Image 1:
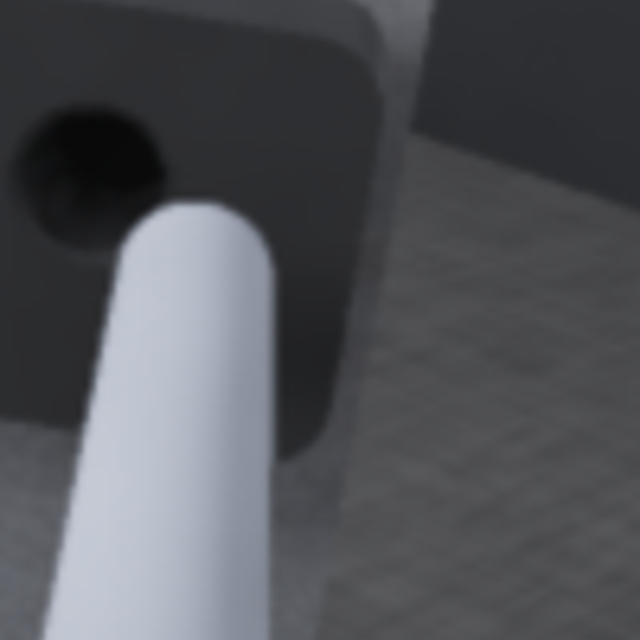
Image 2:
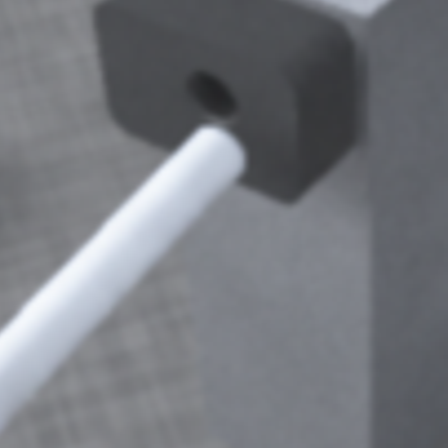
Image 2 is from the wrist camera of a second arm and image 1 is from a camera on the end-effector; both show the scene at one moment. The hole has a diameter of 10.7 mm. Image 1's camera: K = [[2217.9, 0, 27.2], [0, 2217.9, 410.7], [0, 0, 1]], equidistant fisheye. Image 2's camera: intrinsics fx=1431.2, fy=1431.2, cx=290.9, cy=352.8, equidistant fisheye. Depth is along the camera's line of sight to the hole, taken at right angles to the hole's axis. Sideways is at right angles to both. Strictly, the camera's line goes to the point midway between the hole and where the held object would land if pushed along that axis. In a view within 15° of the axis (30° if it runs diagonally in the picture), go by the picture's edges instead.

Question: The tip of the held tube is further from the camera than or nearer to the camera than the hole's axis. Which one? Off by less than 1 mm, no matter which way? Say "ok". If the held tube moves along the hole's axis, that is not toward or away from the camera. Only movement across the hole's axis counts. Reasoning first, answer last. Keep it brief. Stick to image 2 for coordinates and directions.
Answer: Image 2: tip at [220, 151], hole at [211, 99]
Image 1: tip at [195, 276], hole at [92, 184]
Let g be the gap along the axis, d the offset away from image 2's camera, and s the offset downward in image 2
s ≈ 8.5 mm
In image 2 it looks 5.0 mm out along the axis: 0.81 g + 0.59 d - 0.01 s = 5.0
In image 1 it looks 2.2 mm out along the axis: 0.3 g + 0.9 d + 0.33 s = 2.2
Solving: g = 8.9 mm, d = -3.7 mm
So: Nearer
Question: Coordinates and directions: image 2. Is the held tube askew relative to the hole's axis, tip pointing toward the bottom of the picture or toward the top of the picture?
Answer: Up
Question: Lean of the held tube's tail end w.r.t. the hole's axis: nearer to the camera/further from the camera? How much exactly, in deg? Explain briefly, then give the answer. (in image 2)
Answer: If it were straight, the held tube would be seen about 55° from end-on
It's seen about 54° from end-on
Its tail end leans 55 - 54 = 1° nearer to the camera, so its tip points further from the camera
So: 1° nearer
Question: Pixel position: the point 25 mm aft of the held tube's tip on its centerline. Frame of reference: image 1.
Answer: [180, 417]
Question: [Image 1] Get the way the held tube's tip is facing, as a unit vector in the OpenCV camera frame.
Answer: [0.10, -0.38, 0.92]
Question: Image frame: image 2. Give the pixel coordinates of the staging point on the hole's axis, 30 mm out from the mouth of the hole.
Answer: [106, 188]
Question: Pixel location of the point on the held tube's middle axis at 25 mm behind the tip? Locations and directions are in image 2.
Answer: [139, 235]
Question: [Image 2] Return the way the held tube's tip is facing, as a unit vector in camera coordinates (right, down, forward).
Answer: [0.53, -0.66, 0.53]
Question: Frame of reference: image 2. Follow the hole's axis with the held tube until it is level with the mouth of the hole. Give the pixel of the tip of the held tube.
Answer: [250, 125]
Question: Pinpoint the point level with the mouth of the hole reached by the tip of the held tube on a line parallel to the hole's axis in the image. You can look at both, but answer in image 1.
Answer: [207, 239]
